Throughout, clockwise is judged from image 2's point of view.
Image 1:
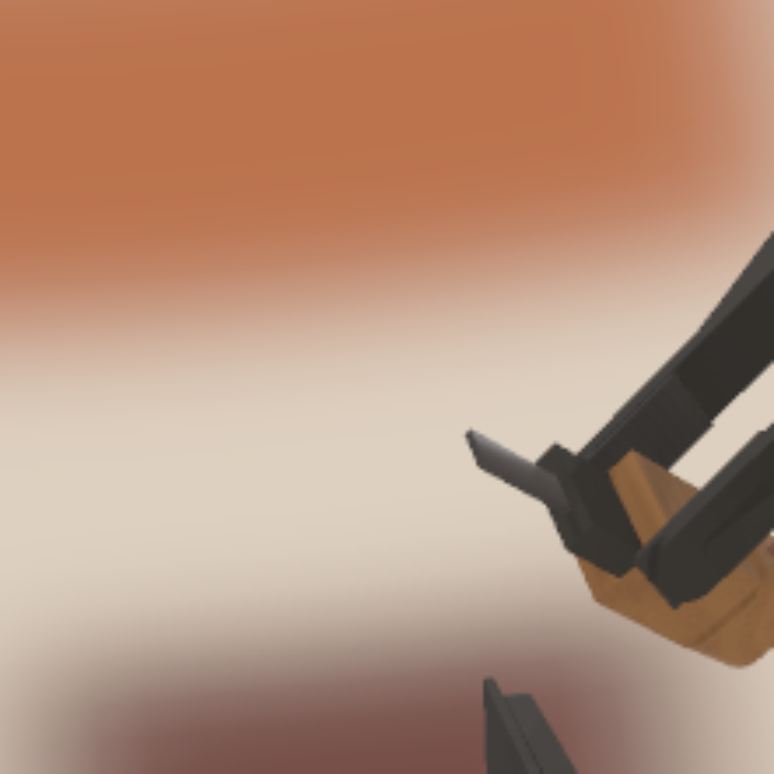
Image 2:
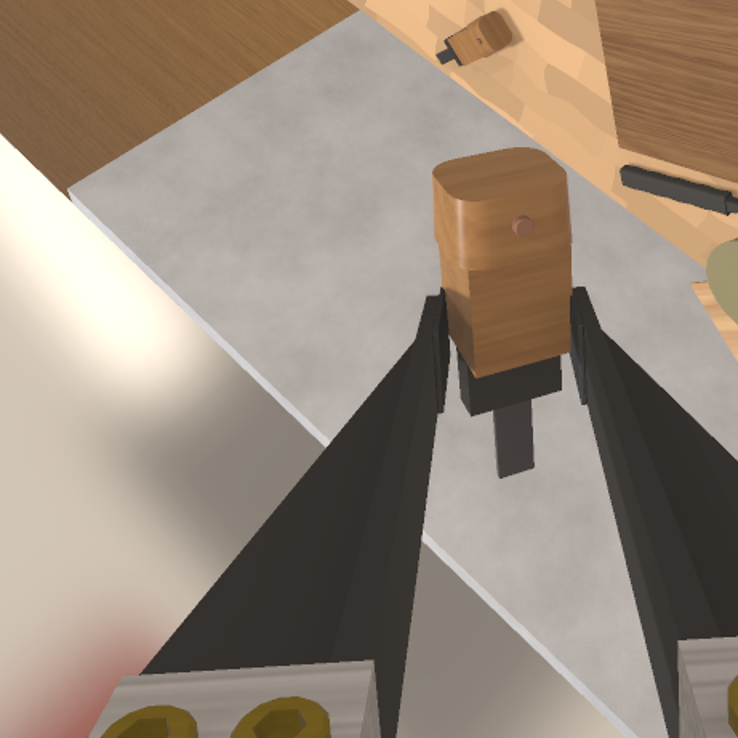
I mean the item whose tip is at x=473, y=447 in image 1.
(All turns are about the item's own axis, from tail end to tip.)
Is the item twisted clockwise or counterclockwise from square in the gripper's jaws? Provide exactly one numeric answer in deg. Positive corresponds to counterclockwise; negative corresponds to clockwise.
19.8

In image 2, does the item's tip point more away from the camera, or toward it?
Away
